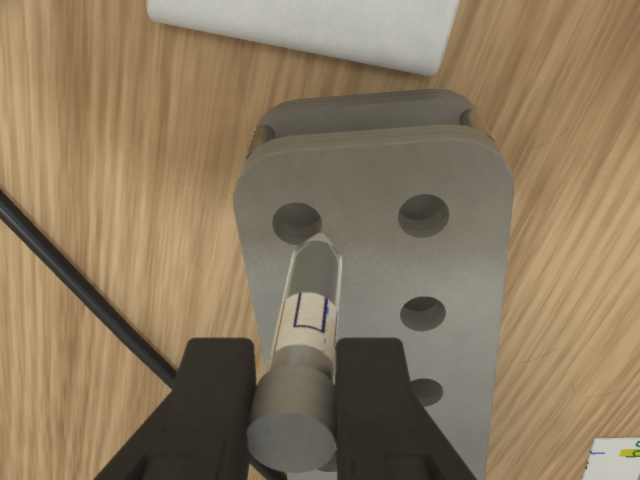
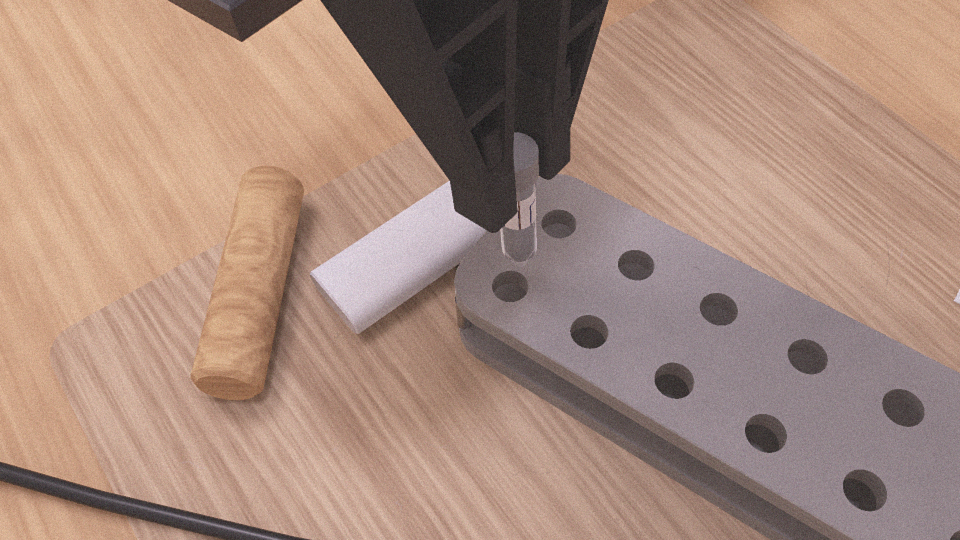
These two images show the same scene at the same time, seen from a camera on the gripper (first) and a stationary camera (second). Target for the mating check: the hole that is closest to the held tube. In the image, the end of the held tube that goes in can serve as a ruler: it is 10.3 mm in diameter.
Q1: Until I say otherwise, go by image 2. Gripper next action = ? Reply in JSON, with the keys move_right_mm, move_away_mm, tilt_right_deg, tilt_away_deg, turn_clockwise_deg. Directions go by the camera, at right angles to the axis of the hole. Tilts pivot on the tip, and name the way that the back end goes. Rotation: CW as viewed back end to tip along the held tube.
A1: {"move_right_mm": -3.0, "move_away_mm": -4.4, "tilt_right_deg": 2, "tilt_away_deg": 1, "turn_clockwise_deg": 0}
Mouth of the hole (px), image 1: [297, 224]
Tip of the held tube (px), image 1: [320, 238]
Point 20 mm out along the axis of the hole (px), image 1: [290, 278]
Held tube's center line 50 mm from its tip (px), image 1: [292, 424]
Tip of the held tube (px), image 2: [520, 263]
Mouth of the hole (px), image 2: [510, 286]
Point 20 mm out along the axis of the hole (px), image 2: [510, 250]
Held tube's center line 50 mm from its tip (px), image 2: [513, 159]
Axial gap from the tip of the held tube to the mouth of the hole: 6 mm
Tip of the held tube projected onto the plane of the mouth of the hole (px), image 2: [520, 274]
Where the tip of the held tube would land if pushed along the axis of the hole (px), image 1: [321, 223]
